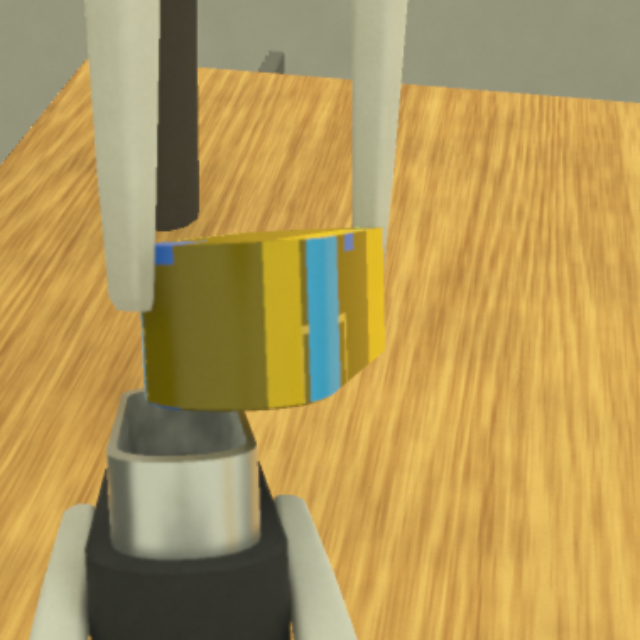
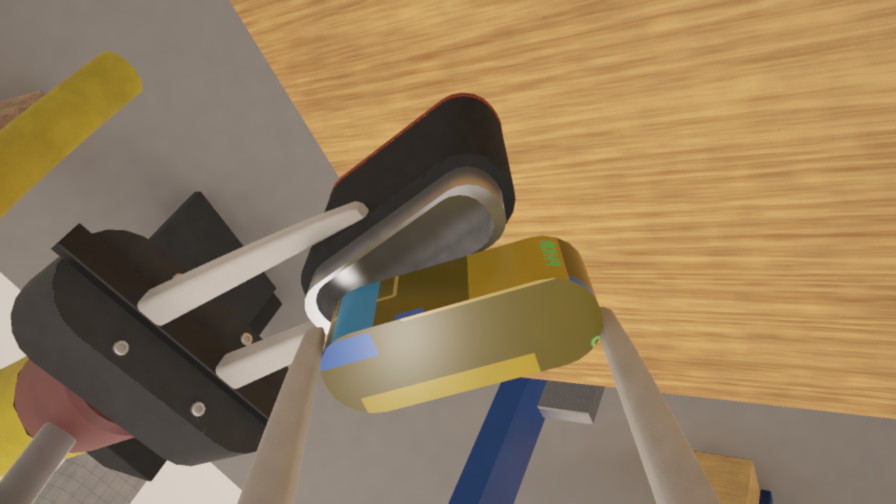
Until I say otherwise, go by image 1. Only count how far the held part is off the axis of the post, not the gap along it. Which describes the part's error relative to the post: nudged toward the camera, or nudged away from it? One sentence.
It's nudged away from the camera.
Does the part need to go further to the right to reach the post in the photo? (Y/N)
N
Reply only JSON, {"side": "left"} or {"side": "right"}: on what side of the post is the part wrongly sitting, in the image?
{"side": "right"}
